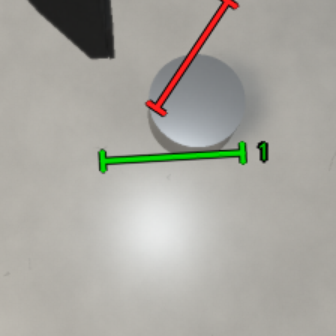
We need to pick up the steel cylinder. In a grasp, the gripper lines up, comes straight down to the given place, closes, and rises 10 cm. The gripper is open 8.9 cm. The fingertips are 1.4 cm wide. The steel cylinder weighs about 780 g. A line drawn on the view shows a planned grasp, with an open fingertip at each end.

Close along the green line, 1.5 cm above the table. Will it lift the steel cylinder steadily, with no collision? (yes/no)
no
